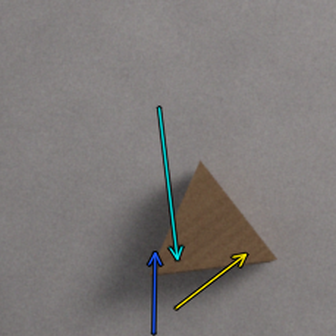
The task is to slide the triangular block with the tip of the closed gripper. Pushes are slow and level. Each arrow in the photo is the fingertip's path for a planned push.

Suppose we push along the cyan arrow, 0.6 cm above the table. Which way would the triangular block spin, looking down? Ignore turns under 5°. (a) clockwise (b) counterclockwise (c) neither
b

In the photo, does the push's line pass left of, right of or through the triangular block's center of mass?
Left of it

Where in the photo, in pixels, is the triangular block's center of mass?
(207, 232)

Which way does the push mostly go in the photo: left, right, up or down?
down

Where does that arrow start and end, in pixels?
From (159, 107) to (177, 259)
